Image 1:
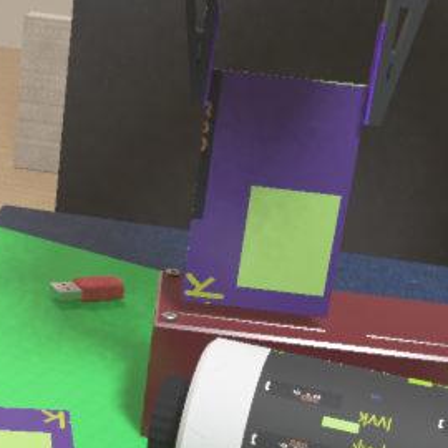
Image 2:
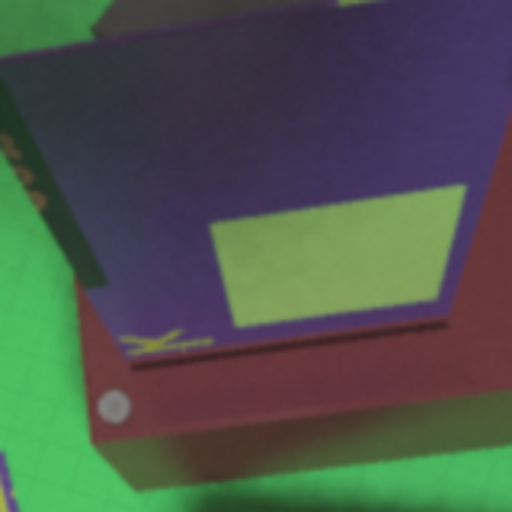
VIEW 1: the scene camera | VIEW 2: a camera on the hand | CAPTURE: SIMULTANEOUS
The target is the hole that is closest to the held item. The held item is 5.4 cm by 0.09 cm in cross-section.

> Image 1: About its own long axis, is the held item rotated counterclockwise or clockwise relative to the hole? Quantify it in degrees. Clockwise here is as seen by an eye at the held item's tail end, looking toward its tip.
0.0°
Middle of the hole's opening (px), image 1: [251, 322]
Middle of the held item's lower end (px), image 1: [253, 309]
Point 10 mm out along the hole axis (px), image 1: [255, 297]
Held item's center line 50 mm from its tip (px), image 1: [274, 178]
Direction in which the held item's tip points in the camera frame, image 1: [-0.09, 0.92, 0.39]
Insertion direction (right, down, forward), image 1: [-0.09, 0.92, 0.39]
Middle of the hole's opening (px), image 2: [286, 345]
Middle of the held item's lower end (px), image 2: [284, 335]
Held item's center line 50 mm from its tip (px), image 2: [267, 199]
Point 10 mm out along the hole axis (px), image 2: [283, 325]
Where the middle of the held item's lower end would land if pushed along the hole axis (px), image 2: [285, 345]
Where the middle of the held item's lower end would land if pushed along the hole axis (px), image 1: [251, 322]
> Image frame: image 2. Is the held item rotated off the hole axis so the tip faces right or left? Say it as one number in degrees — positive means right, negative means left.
0.1
